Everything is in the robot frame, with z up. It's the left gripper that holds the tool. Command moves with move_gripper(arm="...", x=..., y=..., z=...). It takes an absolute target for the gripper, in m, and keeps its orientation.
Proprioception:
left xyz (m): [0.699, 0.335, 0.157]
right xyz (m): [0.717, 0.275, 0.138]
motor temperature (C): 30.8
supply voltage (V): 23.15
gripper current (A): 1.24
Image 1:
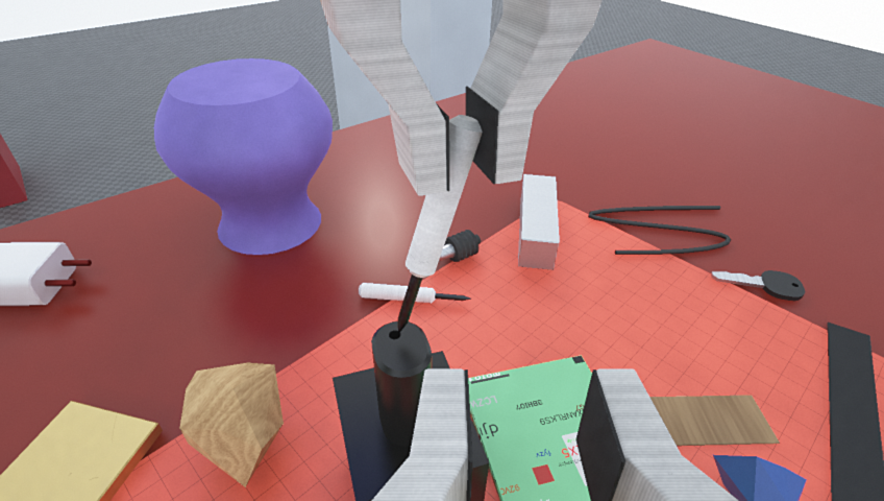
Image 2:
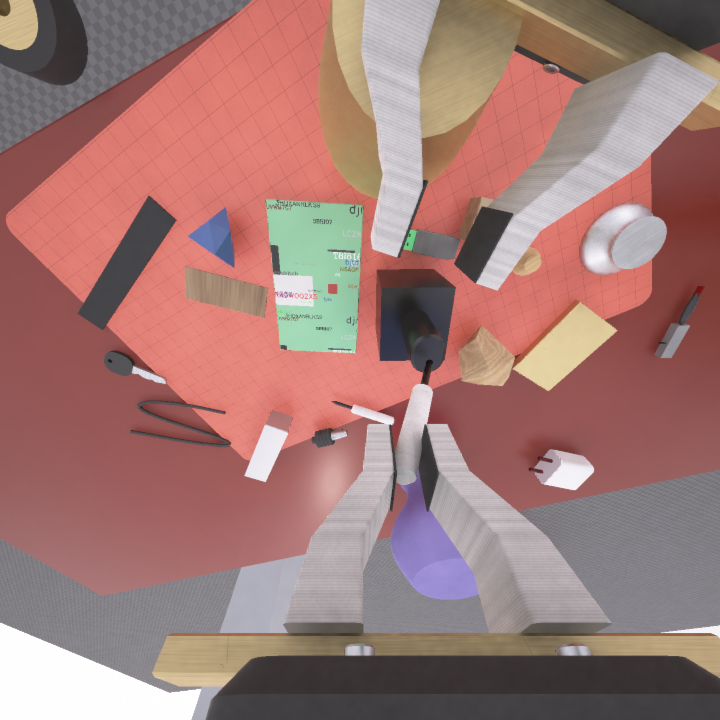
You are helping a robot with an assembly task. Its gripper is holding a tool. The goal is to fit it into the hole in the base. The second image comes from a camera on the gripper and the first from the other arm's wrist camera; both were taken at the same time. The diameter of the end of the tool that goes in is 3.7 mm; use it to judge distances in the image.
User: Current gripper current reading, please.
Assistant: 1.24 A
